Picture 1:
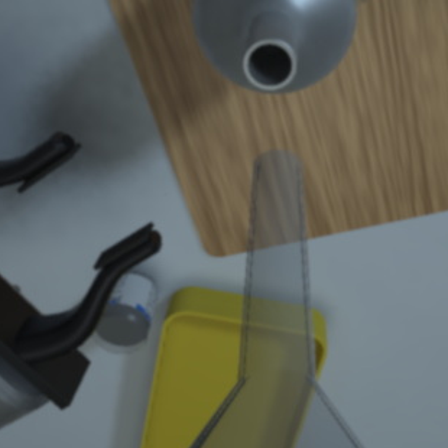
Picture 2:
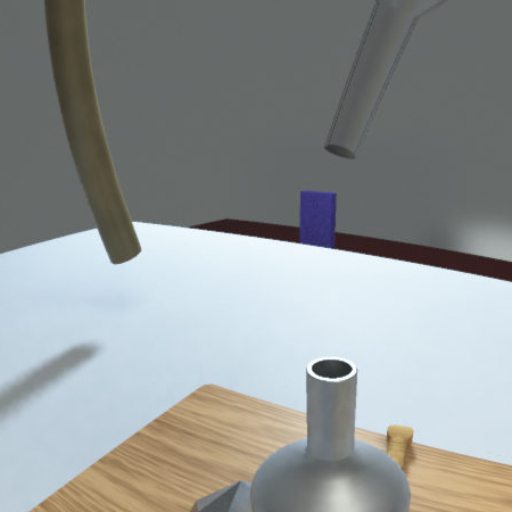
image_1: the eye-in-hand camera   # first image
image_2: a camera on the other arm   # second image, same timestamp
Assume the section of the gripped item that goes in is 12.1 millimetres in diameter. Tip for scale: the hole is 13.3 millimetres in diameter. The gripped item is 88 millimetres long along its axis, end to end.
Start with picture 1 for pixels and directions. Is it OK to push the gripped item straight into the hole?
Not yet. Tilt the gripped item's rear end 2° to the left and 22° toward the viewer, pivoting on its tip. Move the gripped item 3.6 mm to the left and 2.7 mm away from the viewer. Then guide it straight in.
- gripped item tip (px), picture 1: [277, 165]
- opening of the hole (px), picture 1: [269, 65]
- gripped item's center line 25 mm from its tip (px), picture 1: [277, 277]
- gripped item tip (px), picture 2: [340, 152]
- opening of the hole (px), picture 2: [331, 368]
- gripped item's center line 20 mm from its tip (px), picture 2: [365, 87]
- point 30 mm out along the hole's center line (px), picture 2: [334, 277]
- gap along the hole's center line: 66.3 mm
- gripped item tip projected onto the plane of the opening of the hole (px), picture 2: [333, 362]
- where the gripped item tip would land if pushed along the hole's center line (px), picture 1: [282, 57]
